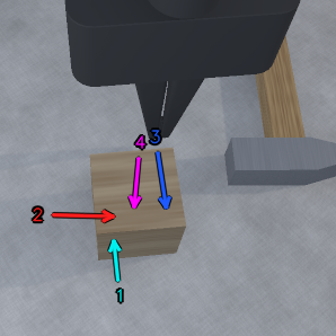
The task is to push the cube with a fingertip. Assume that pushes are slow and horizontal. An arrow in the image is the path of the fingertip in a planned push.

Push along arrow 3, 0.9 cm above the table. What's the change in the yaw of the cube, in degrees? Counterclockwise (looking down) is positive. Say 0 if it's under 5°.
-21
